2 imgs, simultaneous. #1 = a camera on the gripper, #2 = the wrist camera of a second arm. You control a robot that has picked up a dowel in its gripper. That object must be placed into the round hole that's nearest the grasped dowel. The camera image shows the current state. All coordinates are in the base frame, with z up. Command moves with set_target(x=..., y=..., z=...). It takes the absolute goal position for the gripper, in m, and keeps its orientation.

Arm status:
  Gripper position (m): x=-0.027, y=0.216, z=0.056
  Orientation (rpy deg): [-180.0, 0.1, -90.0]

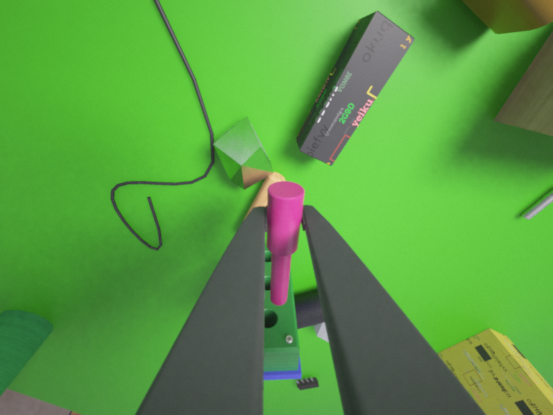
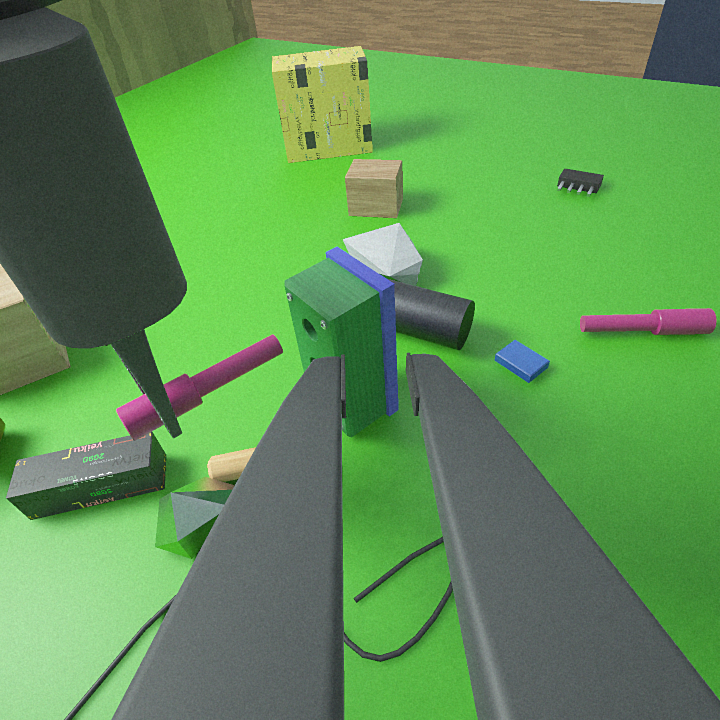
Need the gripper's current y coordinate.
0.216

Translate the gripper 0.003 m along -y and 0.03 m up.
set_target(x=-0.027, y=0.213, z=0.086)

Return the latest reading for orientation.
[-180.0, 0.1, -90.0]
